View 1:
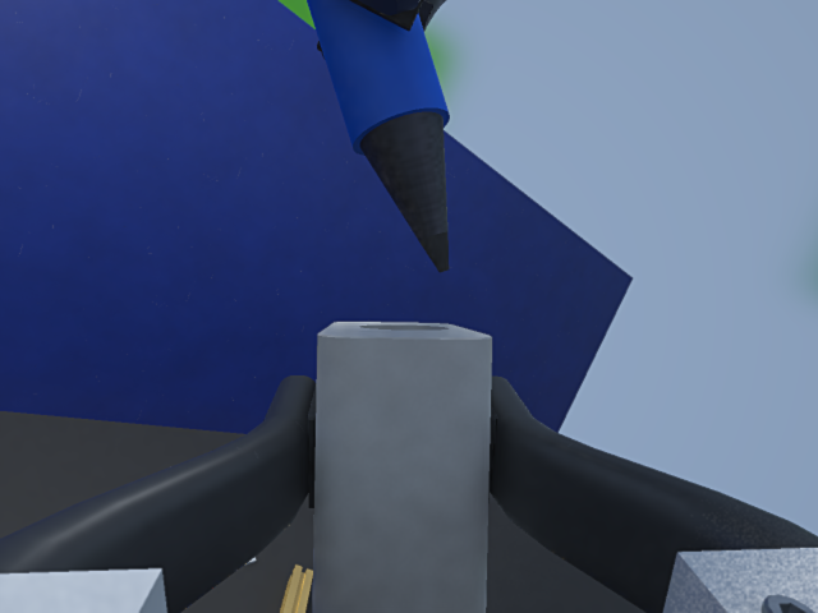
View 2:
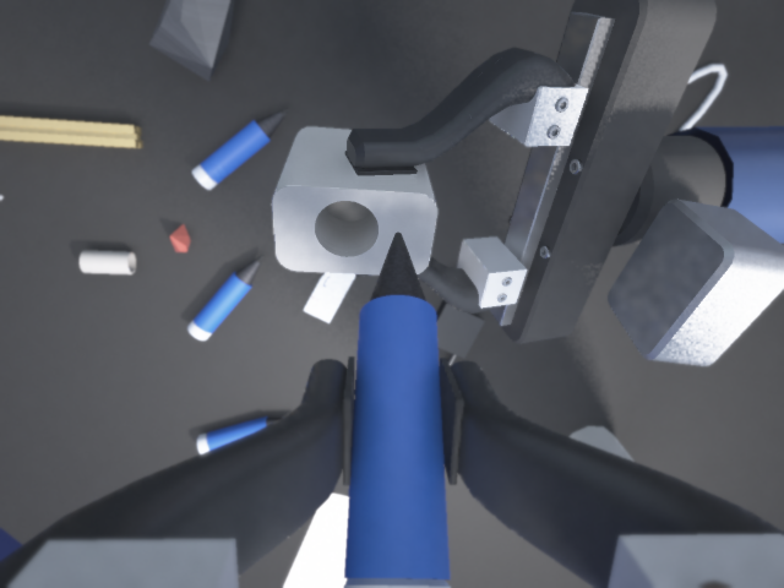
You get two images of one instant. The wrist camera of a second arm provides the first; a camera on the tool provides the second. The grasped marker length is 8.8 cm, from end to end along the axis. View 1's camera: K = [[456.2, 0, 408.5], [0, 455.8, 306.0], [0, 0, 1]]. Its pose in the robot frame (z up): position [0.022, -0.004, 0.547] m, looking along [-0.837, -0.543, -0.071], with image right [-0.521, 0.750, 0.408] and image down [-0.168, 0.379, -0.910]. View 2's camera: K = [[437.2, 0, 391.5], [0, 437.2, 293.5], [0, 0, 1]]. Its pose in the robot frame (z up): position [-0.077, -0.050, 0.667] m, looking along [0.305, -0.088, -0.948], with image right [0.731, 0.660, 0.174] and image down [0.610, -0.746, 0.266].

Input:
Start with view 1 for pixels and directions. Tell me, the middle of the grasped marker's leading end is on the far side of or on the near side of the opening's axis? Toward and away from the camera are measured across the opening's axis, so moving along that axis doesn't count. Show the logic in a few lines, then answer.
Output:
View 1: leading end at [444, 271], opening at [404, 327]
View 2: leading end at [398, 234], opening at [346, 230]
Let g be the gap along the axis, d the offset away from view 1's camera, and s the offset to the right in view 1
s ≈ 7.6 mm
In view 1 it looks 10.4 mm out along the axis: 1.0 g + 0.06 d = 10.4
In view 2 it looks 14.0 mm across the axis (right is positive): -1.0 d + 0.09 s = 14.0
Solving: g = 11.2 mm, d = -13.3 mm
So: near side
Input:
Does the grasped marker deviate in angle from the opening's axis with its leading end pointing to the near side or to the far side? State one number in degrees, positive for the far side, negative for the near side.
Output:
1
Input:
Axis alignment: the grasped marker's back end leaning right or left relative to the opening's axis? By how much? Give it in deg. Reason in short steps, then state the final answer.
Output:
Leading end at [444, 271]
30 mm back along its center line: [394, 113]
If it were straight, that would be at [447, 105]
The difference has a component of 52.7 px left
At about 5.52 px/mm, that's 52.7 / 5.52 = 9.5 mm
Its back end leans asin(9.5 / 30) = 18° that way, so its leading end points right
So: 18° left
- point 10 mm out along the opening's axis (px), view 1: [405, 280]
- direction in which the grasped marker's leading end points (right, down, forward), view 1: [0.30, 0.95, 0.01]
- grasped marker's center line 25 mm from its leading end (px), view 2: [397, 312]
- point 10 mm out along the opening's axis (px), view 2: [345, 247]
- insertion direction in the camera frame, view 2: [-0.05, -0.61, 0.79]
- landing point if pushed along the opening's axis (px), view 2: [396, 215]
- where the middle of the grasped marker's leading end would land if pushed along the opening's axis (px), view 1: [442, 332]
